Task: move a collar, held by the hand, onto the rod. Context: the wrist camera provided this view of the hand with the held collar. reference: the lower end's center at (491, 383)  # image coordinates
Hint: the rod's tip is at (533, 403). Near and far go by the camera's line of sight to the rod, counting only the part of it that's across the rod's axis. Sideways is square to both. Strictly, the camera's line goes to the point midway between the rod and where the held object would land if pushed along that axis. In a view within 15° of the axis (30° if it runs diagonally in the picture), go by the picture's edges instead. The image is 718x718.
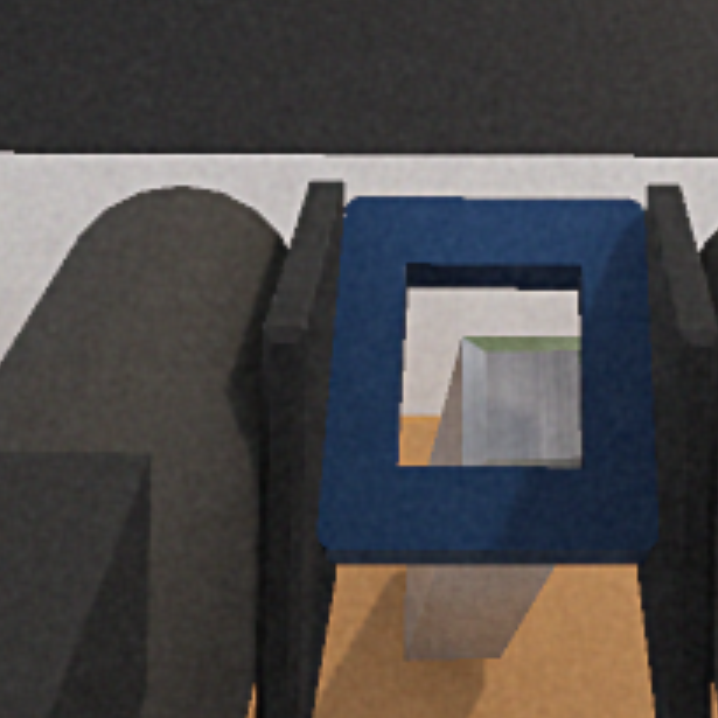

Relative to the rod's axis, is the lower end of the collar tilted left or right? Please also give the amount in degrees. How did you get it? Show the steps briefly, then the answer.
Lower end at (491, 383)
10 mm back along its center line: (492, 329)
If it were straight, that would be at (510, 324)
The difference has a component of 15.5 px left
At about 19.84 px/mm, that's 15.5 / 19.84 = 0.8 mm
Its rear end leans asin(0.8 / 10) = 5° that way, so its lower end points right
=> right, 5°
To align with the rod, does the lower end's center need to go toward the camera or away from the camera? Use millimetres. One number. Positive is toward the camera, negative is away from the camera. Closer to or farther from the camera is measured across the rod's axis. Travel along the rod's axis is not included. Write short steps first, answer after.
Lower end at (491, 383), rod at (533, 403)
Gap along the axis ≈ 4.2 mm
Pushed straight on, it lands at (484, 405)
Its miss has a component of 22.7 px toward the camera
Scale that way ≈ 18.78 px/mm
Offset = 22.7 / 18.78 = 1.2 mm
=> -1.2
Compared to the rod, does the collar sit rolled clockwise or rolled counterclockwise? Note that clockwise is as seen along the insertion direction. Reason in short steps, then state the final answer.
Across its lower end, its midline runs from (337, 382) to (644, 384)
Matched to the rod, that would run from (336, 390) to (644, 377)
So it's rolled about 2° clockwise
=> clockwise
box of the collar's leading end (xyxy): [322, 223, 652, 567]
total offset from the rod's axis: 2.9 mm
